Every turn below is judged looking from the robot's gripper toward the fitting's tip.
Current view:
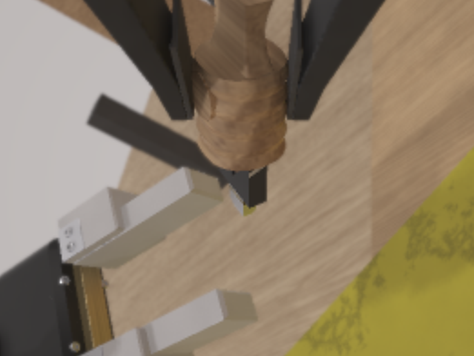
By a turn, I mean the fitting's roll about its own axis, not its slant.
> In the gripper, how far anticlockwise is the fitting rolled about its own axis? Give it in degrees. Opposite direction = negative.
29.2
